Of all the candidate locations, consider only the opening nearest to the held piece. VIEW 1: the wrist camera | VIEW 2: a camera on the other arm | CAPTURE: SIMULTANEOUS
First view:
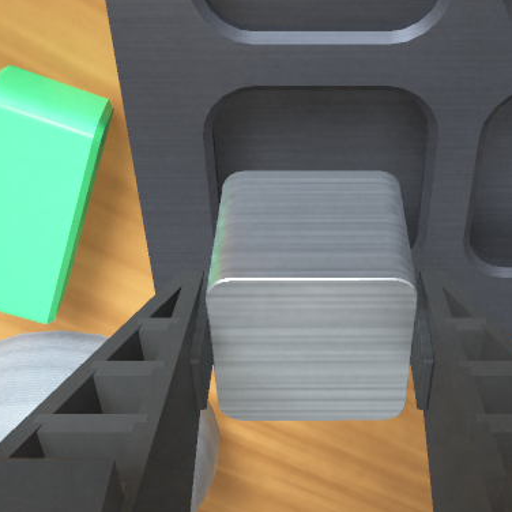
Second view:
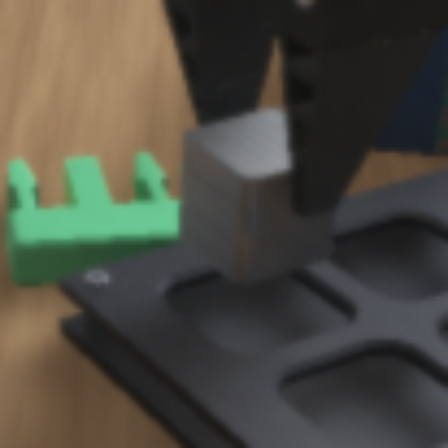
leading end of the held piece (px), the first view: (311, 242)
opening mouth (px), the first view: (320, 190)
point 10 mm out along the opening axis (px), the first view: (320, 231)
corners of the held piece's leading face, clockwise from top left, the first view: (220, 170), (401, 169), (389, 305), (232, 306)
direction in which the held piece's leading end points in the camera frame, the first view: [0.00, -0.64, 0.76]
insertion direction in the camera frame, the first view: [0.00, -0.64, 0.77]
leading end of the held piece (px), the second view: (253, 246)
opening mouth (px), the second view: (256, 300)
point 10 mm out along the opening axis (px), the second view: (261, 254)
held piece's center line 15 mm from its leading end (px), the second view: (260, 173)
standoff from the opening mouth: 11 mm
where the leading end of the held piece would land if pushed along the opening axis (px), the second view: (248, 298)
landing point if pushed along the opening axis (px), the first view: (311, 196)
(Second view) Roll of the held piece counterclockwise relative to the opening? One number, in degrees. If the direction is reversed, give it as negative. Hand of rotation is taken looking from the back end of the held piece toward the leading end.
0
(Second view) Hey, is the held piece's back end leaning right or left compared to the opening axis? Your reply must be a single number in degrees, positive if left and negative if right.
0
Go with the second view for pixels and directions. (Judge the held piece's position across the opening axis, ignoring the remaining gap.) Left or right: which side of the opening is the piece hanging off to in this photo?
left
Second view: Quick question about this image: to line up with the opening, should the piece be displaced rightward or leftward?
It should be displaced rightward.
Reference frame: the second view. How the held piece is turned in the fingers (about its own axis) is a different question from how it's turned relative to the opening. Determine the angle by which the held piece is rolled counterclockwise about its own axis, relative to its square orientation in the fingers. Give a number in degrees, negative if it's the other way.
0
